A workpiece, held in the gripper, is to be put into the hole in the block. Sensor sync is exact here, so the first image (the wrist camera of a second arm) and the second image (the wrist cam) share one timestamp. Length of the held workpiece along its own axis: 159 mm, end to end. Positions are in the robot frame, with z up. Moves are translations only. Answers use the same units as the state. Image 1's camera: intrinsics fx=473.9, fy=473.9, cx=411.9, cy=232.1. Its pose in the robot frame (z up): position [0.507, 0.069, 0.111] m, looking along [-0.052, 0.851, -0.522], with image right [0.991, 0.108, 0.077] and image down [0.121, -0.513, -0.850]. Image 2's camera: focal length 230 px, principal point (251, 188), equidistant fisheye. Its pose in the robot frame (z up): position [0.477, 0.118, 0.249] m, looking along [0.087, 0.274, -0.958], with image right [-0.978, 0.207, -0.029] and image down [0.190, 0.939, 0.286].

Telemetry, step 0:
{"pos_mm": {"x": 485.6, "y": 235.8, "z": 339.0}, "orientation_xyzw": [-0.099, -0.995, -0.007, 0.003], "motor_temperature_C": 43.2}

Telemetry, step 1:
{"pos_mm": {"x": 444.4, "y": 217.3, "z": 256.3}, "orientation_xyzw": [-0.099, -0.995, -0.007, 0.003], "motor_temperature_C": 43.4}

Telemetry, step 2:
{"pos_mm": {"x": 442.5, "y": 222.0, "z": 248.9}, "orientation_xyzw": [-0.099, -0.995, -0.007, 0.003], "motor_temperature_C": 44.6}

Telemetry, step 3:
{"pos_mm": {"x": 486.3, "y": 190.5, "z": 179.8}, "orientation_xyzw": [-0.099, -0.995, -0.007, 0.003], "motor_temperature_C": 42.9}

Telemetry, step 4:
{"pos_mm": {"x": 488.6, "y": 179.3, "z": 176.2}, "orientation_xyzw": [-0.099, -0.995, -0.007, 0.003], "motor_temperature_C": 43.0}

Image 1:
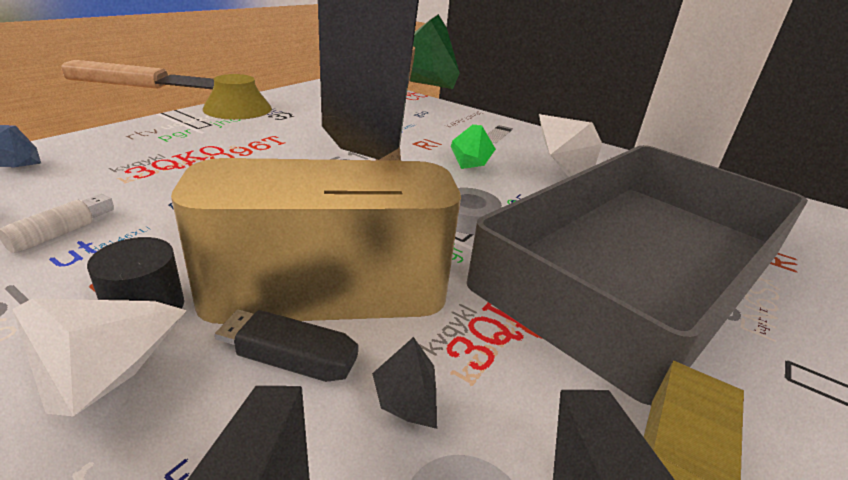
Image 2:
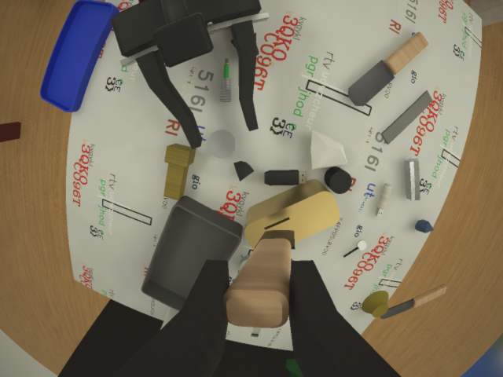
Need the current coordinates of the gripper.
{"x": 488.6, "y": 179.3, "z": 176.2}
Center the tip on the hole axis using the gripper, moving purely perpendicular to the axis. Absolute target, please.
{"x": 490.5, "y": 178.1, "z": 176.2}
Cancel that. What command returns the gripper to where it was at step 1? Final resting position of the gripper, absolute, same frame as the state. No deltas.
{"x": 444.4, "y": 217.3, "z": 256.3}
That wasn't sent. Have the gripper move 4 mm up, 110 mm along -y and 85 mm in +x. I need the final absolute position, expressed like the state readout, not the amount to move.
{"x": 573.6, "y": 69.3, "z": 180.2}
